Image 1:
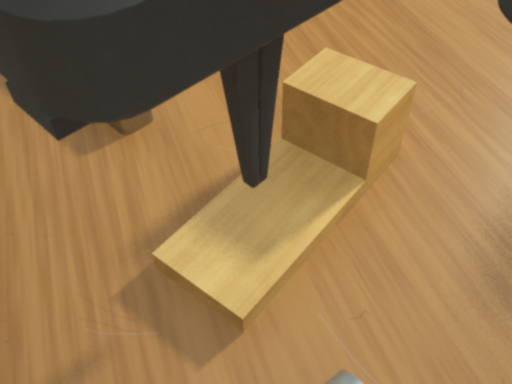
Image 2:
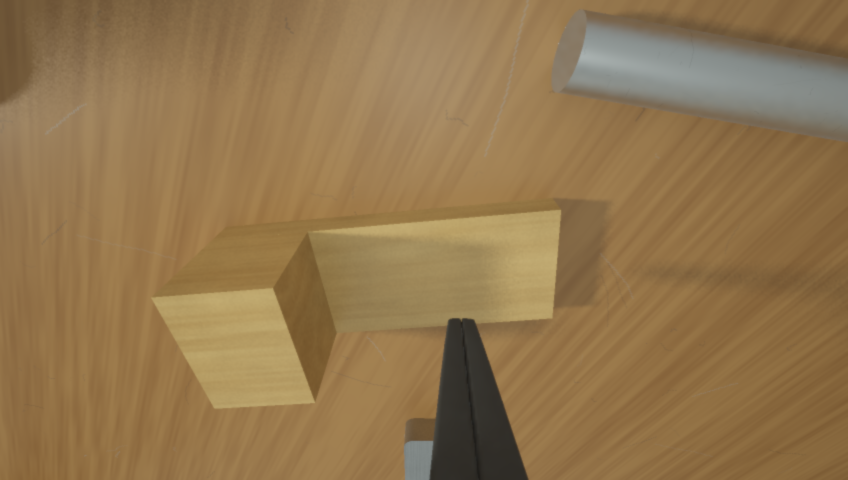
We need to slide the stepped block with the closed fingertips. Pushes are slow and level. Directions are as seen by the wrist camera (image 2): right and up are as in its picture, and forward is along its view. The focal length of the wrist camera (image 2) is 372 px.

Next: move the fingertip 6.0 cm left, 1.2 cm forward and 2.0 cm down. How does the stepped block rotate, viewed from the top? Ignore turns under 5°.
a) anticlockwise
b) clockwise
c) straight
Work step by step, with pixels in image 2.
The push goes from (460, 323) to (275, 376).
In image 2, it goes mostly left.
The center of mass is at (334, 293). Projected to the push's height, it's at (318, 335).
The push's line passes below the center of mass.
Pushing left, below the center of mass, turns it clockwise.
Answer: b
